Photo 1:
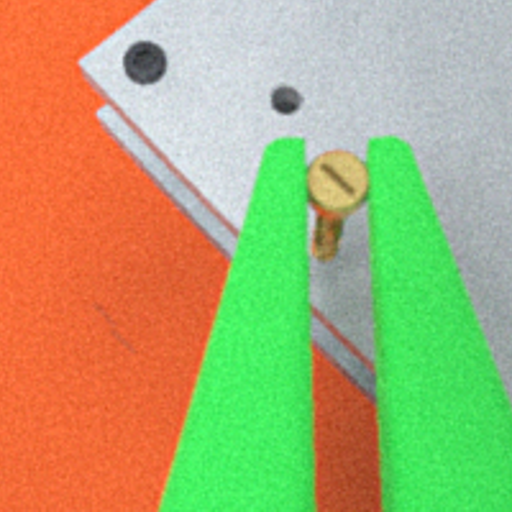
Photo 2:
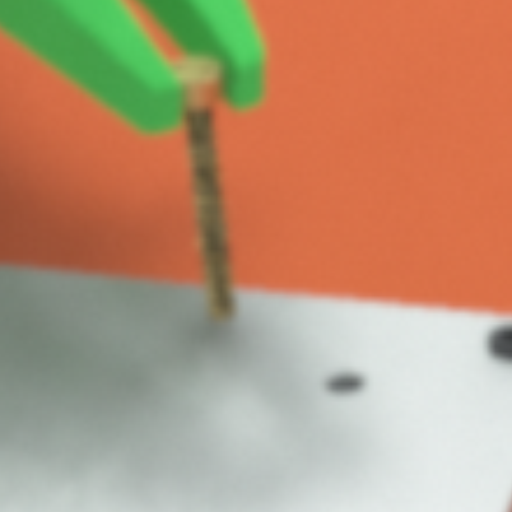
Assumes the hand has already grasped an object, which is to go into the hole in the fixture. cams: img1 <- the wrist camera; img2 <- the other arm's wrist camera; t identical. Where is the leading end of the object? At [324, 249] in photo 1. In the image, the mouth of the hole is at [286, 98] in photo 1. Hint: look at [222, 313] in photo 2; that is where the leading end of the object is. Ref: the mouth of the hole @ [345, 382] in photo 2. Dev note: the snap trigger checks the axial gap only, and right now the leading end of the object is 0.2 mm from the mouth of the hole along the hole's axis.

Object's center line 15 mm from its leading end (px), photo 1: [331, 213]
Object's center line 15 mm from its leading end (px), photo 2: [205, 177]
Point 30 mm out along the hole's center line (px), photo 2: [321, 88]
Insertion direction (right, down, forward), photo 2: [0.03, 0.85, 0.52]
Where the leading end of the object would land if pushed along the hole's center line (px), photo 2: [222, 315]
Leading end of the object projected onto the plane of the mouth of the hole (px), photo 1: [324, 249]
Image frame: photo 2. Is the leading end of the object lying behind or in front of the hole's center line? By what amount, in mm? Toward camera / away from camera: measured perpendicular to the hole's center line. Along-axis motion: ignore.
14.4 mm behind
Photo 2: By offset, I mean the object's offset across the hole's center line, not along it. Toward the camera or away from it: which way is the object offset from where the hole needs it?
Away
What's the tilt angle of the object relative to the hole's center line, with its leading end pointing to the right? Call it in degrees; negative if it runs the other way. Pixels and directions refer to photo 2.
0
